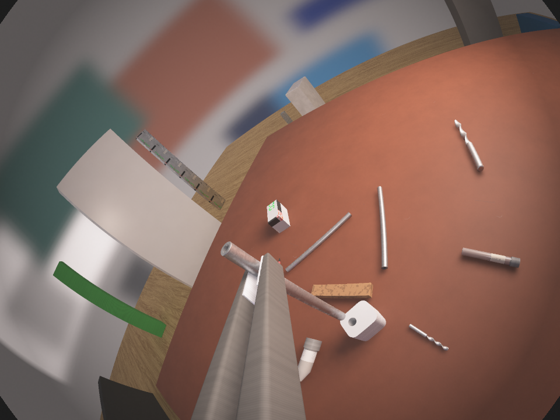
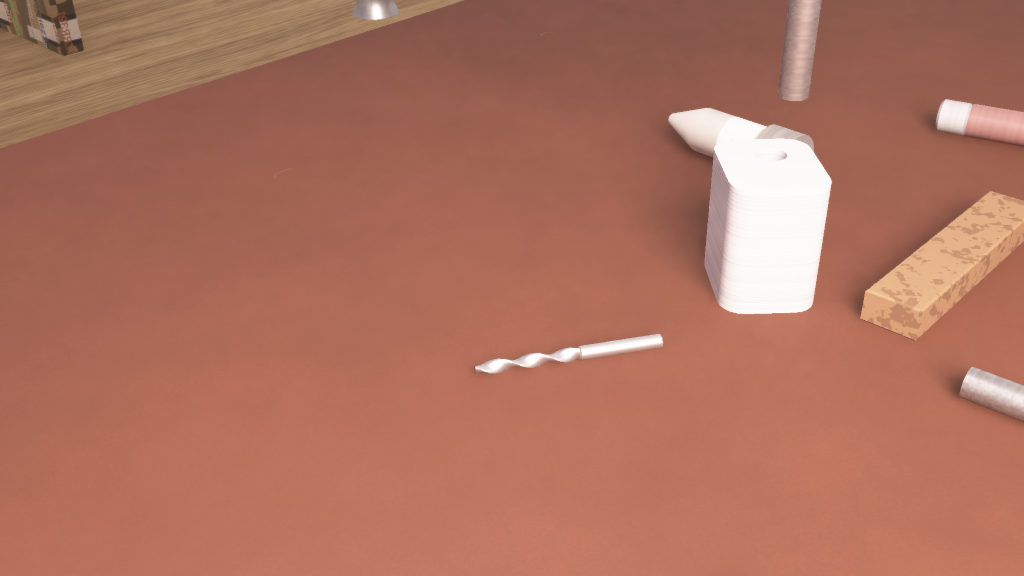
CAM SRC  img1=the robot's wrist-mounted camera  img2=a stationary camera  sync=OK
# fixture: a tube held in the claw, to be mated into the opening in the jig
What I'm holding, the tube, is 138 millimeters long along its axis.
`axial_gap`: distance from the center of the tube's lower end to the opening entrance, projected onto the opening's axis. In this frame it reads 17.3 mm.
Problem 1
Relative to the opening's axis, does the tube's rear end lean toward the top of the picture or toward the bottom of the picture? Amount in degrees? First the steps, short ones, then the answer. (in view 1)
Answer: Tip at (341,316)
50 mm back along its center line: (315,302)
If it were straight, that would be at (315,302)
The difference has a component of 0.0 px toward the top of the picture
At about 1.15 px/mm, that's 0.0 / 1.15 = 0.0 mm
Its rear end leans asin(0.0 / 50) = 0° that way
Answer: 0°
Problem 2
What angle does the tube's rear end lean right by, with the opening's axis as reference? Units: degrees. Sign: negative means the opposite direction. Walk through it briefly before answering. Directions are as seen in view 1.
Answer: Tip at (341,316)
50 mm back along its center line: (315,302)
If it were straight, that would be at (315,302)
The difference has a component of 0.0 px left
At about 1.16 px/mm, that's 0.0 / 1.16 = 0.0 mm
Its rear end leans asin(0.0 / 50) = 0° that way
Answer: 0
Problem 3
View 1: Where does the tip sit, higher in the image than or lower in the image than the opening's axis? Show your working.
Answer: Tip at (341,316), opening at (352,321)
Gap along the axis ≈ 17.3 mm
Pushed straight in, it lands at (348,319)
Its miss has a component of 3.1 px toward the top of the picture
Scale that way ≈ 0.9 px/mm
Offset = 3.1 / 0.9 = 3.4 mm
Answer: higher
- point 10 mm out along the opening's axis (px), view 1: (348,319)
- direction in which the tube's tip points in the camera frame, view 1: [0.63, 0.59, 0.51]
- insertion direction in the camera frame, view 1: [0.63, 0.59, 0.51]
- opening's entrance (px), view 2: (771,154)
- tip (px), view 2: (792,95)
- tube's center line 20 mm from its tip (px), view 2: (801,26)
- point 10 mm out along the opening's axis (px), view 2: (775,122)
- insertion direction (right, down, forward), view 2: [0.02, 0.85, 0.52]
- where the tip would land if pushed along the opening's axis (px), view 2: (785,151)
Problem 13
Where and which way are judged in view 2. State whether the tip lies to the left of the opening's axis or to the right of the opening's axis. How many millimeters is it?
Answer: right, 4.0 mm
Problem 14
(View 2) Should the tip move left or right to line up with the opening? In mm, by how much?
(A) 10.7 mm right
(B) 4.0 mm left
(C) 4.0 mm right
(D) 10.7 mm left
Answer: B
